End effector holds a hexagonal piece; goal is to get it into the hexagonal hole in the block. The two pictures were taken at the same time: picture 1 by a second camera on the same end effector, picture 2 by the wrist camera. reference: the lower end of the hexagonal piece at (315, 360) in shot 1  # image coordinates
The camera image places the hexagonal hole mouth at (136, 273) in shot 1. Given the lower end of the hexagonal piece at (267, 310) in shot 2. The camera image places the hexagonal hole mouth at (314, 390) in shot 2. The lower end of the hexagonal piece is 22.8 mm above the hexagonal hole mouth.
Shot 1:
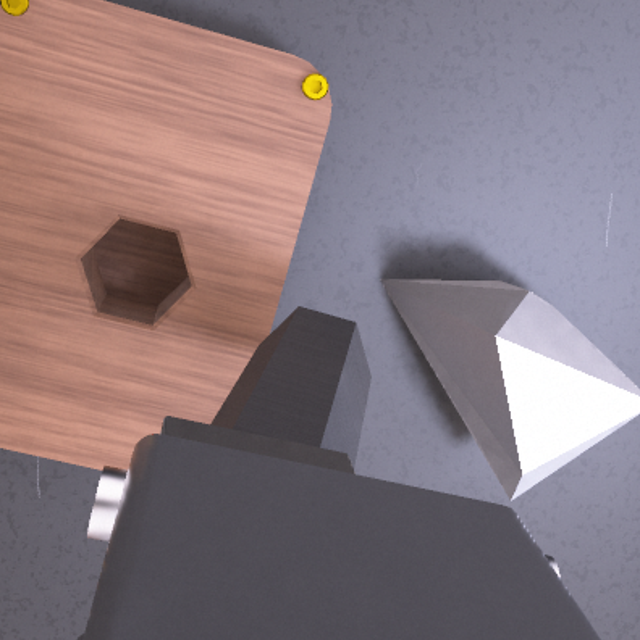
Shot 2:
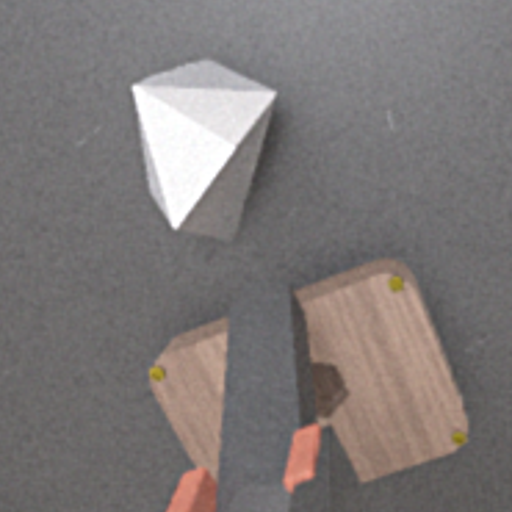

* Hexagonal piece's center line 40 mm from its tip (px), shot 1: (286, 434)
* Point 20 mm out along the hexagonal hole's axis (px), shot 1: (127, 293)
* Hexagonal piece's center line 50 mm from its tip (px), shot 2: (269, 399)
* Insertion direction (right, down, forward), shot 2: [0.00, -0.38, 0.93]
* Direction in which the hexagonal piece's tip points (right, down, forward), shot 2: [-0.15, -0.53, 0.84]
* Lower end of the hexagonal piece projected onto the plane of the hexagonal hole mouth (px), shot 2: (277, 289)
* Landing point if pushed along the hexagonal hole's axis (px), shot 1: (305, 331)
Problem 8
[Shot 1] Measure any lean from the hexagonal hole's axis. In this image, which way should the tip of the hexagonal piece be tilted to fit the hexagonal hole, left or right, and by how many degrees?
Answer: Left, 13 degrees
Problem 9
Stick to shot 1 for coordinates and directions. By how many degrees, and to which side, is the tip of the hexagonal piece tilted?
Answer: 13° to the right
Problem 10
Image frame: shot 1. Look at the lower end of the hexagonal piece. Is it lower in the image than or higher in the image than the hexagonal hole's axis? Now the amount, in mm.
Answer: Lower, 15.0 mm
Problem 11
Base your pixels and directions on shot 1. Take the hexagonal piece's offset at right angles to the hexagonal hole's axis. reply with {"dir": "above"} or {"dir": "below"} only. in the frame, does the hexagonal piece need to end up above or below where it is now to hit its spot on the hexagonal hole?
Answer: {"dir": "above"}
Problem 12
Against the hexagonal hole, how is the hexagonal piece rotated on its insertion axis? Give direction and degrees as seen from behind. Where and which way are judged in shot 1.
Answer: Anticlockwise 2°
